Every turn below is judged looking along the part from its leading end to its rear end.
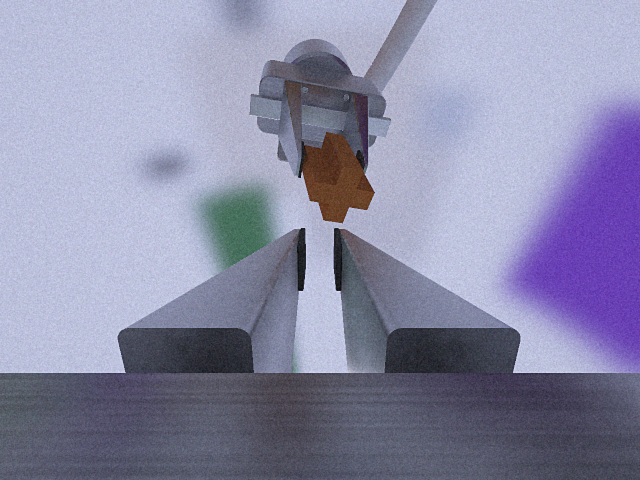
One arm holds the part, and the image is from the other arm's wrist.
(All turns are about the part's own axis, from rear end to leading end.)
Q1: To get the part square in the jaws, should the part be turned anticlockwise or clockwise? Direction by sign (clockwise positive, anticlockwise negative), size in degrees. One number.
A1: -5
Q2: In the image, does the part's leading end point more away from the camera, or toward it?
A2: toward
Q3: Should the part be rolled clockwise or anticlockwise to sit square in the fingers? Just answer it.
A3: anticlockwise
